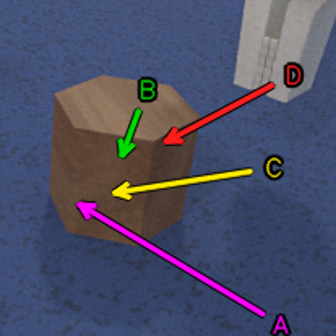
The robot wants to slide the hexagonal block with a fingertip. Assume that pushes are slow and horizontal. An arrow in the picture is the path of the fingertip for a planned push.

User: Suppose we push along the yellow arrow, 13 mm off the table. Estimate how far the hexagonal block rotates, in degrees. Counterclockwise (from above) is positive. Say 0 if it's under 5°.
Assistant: -52

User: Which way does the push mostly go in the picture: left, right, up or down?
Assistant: left

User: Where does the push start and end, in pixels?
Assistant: From (250, 171) to (115, 192)
